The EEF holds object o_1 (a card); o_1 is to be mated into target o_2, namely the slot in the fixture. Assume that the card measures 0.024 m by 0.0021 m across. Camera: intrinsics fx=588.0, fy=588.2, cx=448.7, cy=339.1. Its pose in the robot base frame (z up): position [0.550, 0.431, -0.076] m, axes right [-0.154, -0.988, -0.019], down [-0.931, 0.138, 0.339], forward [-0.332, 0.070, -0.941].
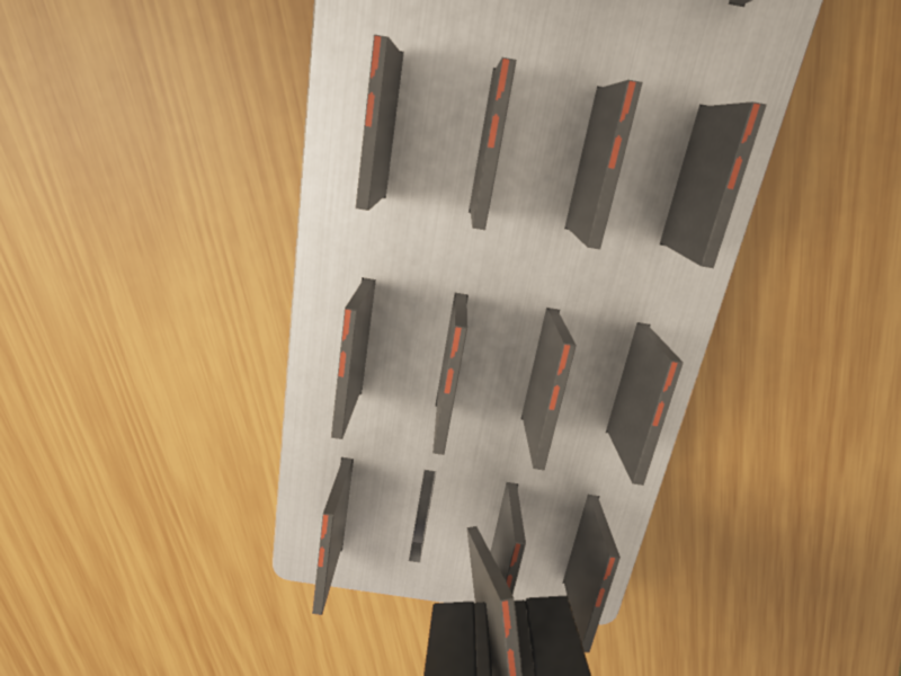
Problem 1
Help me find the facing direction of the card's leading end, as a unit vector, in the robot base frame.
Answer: [-0.29, 0.19, -0.94]
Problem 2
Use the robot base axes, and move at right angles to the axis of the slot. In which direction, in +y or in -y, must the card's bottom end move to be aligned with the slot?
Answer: +y
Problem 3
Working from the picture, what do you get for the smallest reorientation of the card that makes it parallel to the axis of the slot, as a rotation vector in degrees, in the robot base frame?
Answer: [-11, -17, 0]
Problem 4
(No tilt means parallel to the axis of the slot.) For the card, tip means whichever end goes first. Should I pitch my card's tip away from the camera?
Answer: No.
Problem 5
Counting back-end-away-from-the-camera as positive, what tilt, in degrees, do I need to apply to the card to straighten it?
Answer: 19 degrees
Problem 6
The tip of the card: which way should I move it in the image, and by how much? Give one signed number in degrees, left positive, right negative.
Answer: -8°
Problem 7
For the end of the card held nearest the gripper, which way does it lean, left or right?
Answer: right
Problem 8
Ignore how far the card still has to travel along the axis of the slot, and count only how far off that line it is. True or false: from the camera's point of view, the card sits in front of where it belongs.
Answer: False
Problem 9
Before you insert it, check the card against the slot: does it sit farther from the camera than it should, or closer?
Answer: Farther
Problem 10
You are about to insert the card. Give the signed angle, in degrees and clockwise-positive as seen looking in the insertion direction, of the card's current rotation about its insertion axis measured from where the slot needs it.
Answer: -15°
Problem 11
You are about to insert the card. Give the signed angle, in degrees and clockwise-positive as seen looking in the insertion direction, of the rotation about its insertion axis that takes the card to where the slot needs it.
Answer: +15°
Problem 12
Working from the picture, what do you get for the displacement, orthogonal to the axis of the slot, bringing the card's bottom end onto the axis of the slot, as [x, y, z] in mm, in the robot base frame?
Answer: [7.2, 11.1, 0.0]
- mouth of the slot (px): (422, 517)
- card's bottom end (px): (477, 584)
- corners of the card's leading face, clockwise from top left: (466, 527), (476, 525), (489, 641), (479, 643)
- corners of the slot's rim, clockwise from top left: (424, 469), (436, 471), (420, 562), (408, 561)
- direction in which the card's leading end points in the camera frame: [-0.13, -0.02, 0.99]
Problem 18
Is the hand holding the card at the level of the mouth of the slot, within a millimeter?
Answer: no
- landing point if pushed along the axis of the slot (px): (476, 538)
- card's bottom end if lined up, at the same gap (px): (417, 562)
